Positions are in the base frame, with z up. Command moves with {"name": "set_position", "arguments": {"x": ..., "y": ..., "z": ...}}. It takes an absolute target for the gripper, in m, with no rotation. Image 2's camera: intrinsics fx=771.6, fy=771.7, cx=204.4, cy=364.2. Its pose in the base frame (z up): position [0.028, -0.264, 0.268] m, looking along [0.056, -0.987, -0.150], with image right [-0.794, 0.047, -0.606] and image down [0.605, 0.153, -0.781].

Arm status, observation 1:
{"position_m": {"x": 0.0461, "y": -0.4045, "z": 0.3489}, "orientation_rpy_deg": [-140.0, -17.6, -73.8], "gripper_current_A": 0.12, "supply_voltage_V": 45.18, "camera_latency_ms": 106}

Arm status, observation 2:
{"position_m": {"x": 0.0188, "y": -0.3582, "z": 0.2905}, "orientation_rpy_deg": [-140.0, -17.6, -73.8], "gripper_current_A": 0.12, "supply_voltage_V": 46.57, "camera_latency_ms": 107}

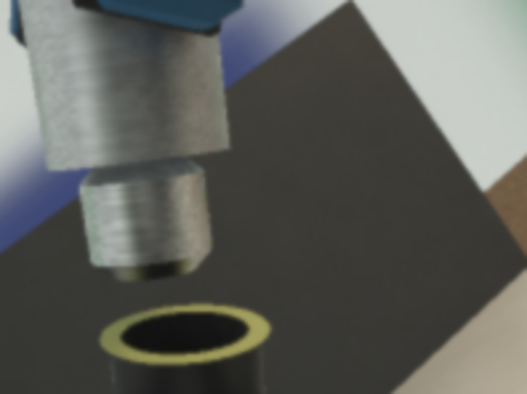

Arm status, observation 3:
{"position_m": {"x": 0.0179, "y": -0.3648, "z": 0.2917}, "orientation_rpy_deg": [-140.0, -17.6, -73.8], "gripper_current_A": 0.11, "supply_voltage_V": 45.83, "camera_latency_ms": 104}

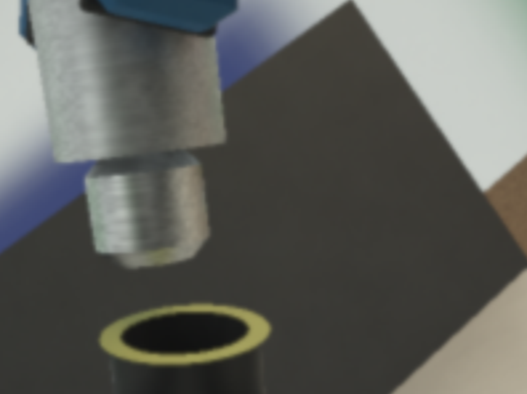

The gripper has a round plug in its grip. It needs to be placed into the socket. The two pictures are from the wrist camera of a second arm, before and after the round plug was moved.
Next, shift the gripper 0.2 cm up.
{"name": "set_position", "arguments": {"x": 0.0179, "y": -0.3648, "z": 0.2937}}

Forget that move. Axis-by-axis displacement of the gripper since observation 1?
{"x": -0.0282, "y": 0.0397, "z": -0.0572}

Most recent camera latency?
104 ms
